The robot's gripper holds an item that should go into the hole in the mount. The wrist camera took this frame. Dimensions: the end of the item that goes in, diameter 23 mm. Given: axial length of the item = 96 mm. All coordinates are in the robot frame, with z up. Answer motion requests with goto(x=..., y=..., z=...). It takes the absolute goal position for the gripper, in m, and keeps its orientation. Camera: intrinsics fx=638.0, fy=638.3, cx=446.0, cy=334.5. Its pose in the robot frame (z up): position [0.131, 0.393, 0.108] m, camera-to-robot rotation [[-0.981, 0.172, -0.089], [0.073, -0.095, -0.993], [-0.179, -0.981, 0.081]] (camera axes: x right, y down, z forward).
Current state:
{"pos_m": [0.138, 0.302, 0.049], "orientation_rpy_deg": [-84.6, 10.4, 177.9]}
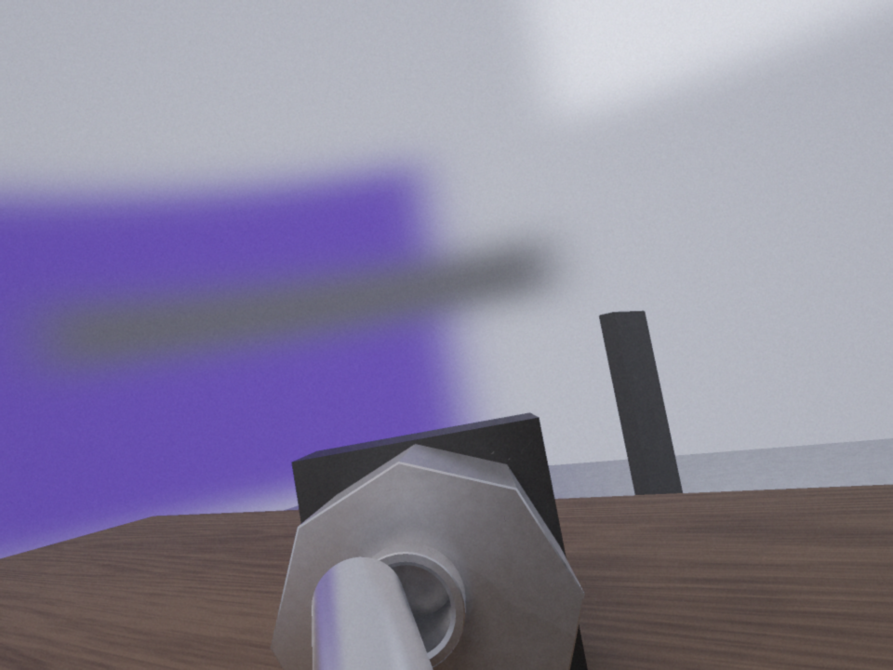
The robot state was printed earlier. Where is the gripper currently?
[0.138, 0.302, 0.049]
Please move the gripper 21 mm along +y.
goto(x=0.138, y=0.323, z=0.049)
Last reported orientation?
[-84.6, 10.4, 177.9]
